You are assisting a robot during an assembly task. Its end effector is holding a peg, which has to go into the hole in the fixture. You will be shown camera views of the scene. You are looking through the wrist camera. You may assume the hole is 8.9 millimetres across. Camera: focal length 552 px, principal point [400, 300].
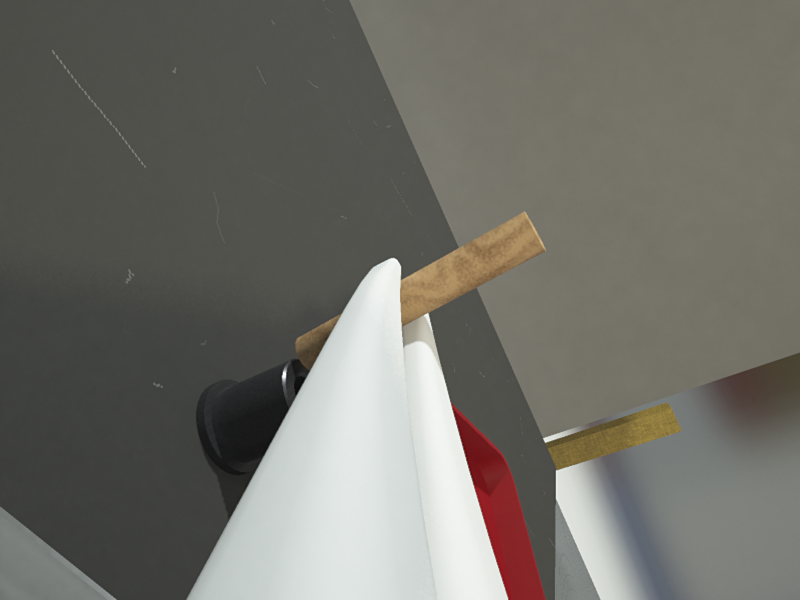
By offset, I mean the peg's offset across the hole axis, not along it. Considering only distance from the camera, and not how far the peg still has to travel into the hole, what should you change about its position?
Move it closer to the camera

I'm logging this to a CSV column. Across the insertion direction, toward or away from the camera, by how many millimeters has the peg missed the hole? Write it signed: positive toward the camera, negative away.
-2.3

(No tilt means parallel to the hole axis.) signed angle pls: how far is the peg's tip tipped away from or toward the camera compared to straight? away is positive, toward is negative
+1.6°

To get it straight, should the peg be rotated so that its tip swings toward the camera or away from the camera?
Toward the camera
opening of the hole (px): [309, 395]
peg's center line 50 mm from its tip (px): [523, 237]
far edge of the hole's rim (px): [318, 390]
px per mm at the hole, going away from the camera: 2.4
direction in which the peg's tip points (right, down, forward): [-0.83, 0.46, 0.31]
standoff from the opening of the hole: 2.2 mm
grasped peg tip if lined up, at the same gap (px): [317, 391]
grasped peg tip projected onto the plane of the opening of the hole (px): [299, 358]
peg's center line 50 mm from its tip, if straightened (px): [533, 255]
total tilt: 4.5 degrees
